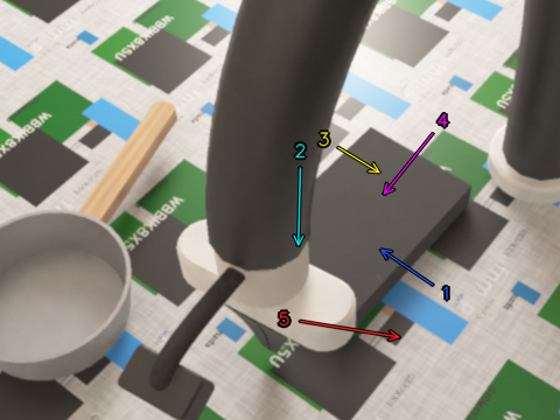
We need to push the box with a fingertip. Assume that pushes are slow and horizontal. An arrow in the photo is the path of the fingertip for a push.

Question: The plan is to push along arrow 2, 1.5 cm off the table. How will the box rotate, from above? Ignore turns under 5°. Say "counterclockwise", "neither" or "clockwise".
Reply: counterclockwise
